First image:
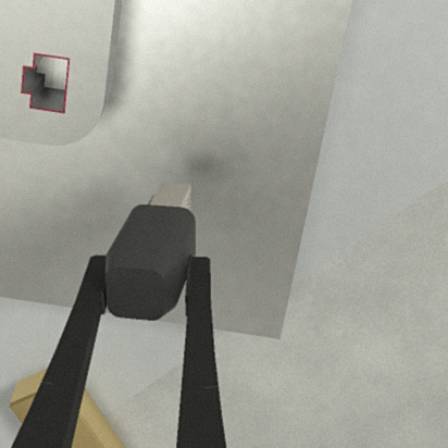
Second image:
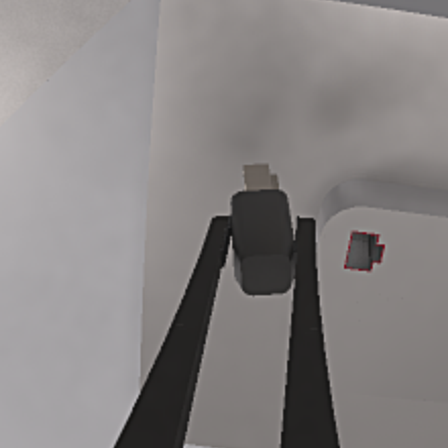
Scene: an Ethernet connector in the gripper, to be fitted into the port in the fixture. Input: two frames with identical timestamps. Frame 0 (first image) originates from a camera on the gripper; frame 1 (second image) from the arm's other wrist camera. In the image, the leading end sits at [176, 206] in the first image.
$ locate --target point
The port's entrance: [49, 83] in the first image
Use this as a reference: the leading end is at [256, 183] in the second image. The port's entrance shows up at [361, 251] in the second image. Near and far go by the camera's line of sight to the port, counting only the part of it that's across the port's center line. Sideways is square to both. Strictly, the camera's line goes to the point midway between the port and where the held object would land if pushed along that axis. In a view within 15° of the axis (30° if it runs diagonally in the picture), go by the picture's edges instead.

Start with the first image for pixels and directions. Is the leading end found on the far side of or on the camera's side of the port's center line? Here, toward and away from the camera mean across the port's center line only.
far side
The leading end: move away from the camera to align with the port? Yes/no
no
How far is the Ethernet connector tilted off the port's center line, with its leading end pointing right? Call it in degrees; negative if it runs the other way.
7
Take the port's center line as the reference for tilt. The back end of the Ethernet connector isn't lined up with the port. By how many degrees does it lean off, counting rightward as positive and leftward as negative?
-7°
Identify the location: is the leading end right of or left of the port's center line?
right
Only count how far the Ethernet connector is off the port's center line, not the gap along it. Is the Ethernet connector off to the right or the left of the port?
It's off to the right.
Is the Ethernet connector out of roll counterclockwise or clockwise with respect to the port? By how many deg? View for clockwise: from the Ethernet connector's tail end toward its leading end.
8° counterclockwise
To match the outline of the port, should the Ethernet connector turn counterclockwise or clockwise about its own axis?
clockwise
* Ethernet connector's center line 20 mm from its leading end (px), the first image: [158, 244]
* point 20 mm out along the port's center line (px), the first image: [30, 112]
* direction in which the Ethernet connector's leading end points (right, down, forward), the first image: [0.18, -0.39, 0.90]
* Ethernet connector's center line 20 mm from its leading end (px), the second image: [260, 223]
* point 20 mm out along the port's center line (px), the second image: [364, 293]
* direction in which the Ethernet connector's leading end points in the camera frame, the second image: [-0.09, -0.48, 0.88]
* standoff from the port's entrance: 7 mm
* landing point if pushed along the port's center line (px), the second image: [258, 169]
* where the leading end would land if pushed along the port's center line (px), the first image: [178, 193]
